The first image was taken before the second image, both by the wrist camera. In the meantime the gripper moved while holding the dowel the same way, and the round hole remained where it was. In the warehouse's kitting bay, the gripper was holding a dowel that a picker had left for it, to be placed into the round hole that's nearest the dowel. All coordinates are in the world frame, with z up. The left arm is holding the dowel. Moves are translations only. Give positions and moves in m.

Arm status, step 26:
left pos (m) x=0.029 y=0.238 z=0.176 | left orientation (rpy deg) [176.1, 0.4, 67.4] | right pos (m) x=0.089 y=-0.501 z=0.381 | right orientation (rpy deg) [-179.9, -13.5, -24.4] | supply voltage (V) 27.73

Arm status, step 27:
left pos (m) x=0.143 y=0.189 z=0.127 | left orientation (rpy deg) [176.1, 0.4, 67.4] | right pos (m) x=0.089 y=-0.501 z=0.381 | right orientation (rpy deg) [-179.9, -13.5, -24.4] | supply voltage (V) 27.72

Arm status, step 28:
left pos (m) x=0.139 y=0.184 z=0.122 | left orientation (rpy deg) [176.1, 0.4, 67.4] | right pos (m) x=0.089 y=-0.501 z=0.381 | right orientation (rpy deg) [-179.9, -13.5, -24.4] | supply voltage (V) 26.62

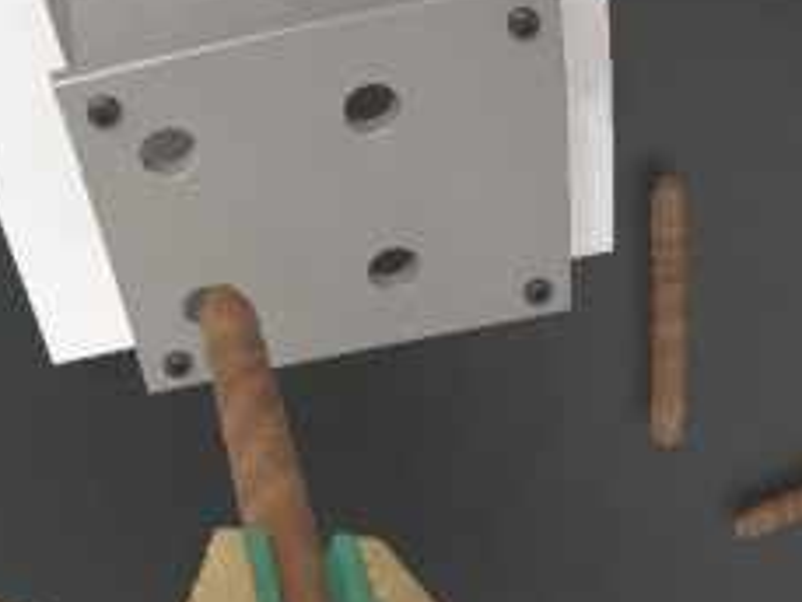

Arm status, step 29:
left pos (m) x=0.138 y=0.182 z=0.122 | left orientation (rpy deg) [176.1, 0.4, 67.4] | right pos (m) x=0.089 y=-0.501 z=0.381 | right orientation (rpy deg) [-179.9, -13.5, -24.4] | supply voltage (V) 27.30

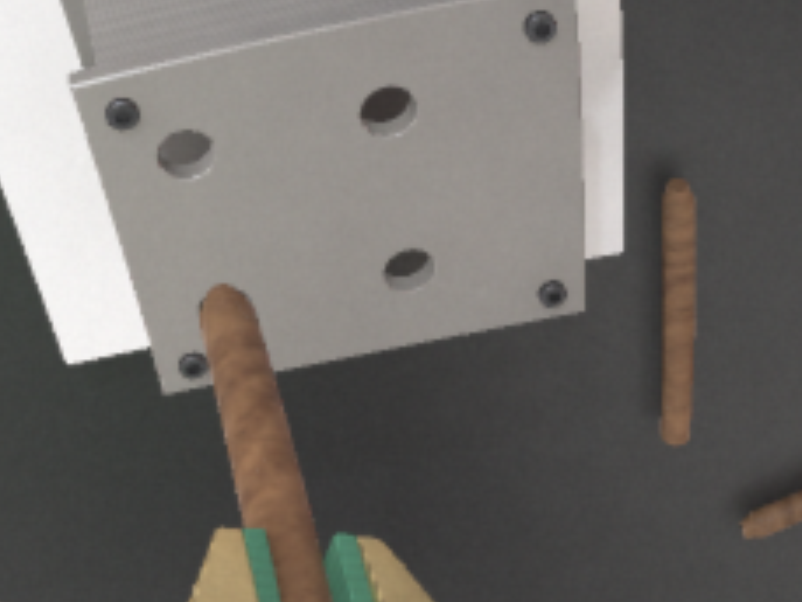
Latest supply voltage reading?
27.30 V

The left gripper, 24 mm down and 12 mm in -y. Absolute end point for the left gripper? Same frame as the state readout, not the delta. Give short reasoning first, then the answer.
Now at x=0.138 y=0.182 z=0.122
Move by x=0.000 y=-0.012 z=-0.024
x: 0.138 + 0.000 = 0.138
y: 0.182 - 0.012 = 0.170
z: 0.122 - 0.024 = 0.098
=> x=0.138 y=0.170 z=0.098
